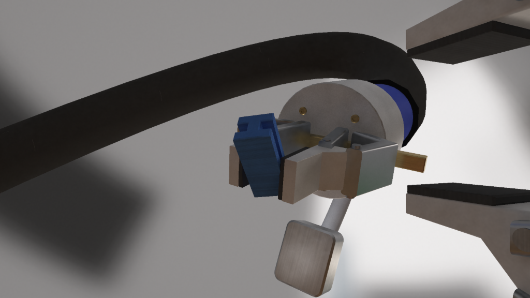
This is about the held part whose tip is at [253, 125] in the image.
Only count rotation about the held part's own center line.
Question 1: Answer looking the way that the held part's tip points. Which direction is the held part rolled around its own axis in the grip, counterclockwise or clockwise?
clockwise
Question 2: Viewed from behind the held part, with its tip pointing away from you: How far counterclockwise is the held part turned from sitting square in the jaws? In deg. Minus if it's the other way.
-25
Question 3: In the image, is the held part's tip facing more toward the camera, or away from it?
toward
